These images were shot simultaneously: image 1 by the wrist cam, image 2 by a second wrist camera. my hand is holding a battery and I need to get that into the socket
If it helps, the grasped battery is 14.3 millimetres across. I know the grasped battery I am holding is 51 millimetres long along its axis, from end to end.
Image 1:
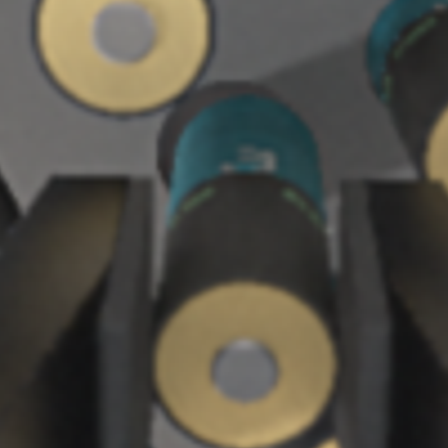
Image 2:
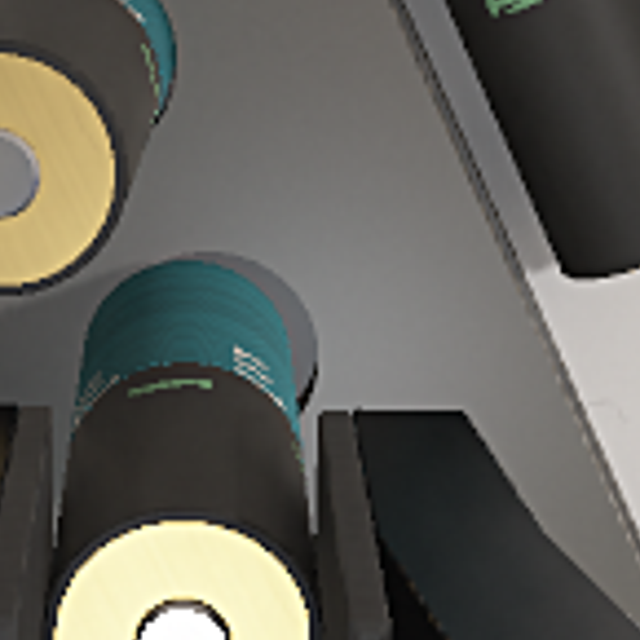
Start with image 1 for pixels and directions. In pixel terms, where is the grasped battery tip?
(247,163)
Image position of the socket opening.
(231,153)
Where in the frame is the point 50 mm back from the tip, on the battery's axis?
(244,367)
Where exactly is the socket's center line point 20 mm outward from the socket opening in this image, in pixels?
(241,218)
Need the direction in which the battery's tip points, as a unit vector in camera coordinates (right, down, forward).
[-0.03, -0.33, 0.94]
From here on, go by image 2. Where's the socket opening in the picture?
(210,357)
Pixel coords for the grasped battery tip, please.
(187,359)
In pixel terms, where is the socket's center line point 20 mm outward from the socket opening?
(193,448)
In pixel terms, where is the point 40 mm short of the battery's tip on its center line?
(184,569)
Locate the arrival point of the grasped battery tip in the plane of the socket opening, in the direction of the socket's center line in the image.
(188,350)
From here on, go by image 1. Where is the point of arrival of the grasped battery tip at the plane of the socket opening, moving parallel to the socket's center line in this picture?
(246,157)
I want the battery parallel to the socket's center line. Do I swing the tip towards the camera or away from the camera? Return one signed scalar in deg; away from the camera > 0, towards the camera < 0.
-1
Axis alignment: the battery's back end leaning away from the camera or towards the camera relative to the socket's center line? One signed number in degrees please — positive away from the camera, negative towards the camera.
-1
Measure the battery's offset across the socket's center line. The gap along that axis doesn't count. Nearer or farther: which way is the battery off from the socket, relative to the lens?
Farther
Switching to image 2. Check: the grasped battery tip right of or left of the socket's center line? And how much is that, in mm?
Left, 1.6 mm
